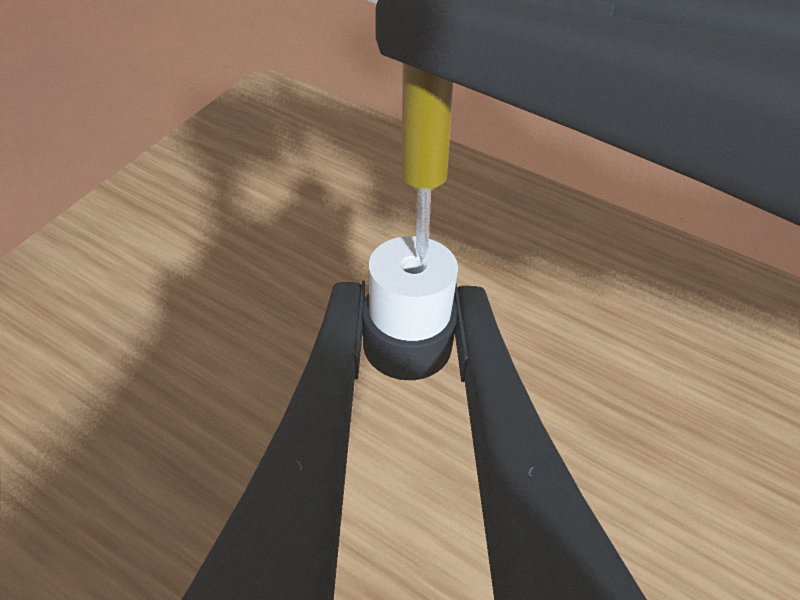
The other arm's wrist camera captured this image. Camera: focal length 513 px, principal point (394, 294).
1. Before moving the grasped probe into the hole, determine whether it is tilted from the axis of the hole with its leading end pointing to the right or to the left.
right

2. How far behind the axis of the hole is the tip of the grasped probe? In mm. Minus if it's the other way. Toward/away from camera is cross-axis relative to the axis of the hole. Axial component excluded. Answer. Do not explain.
-1

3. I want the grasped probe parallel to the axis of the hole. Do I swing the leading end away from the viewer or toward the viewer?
away
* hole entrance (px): (413, 264)
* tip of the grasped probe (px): (421, 261)
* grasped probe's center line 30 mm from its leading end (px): (427, 103)
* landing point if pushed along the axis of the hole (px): (421, 267)
